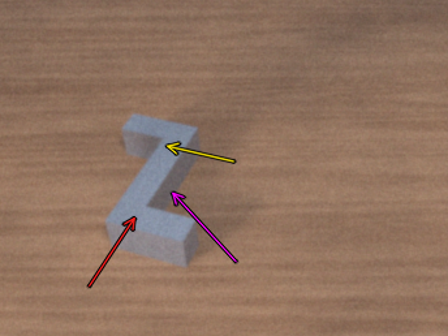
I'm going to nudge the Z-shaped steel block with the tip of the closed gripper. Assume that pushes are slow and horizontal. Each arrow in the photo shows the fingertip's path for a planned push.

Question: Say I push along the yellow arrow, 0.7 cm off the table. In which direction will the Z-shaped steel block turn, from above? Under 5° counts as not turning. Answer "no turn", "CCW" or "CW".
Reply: CCW

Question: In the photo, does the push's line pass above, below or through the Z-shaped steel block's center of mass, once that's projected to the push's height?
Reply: Above it

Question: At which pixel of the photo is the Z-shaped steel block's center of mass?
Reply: [157, 183]

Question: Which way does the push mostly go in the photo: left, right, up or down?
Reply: left

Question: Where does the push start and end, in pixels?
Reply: From [234, 161] to [167, 146]
